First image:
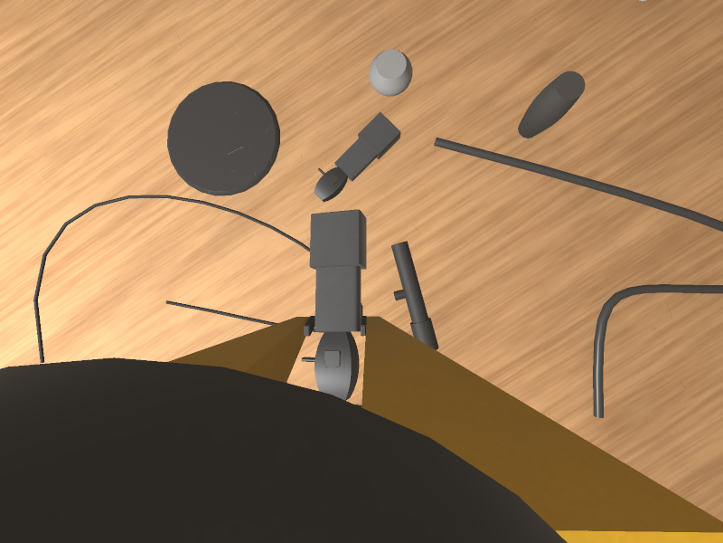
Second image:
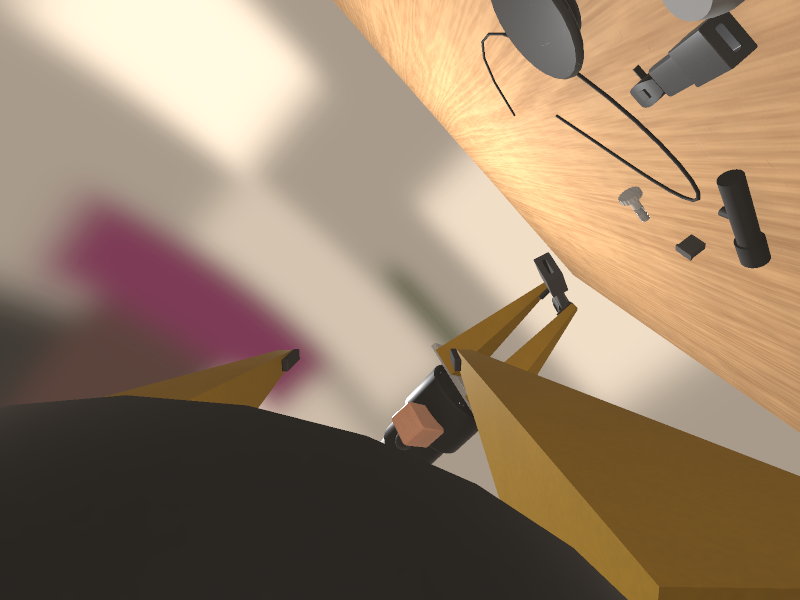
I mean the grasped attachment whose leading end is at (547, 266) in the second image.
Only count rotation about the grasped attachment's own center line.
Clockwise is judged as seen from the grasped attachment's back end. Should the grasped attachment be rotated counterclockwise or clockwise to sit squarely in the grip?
Clockwise
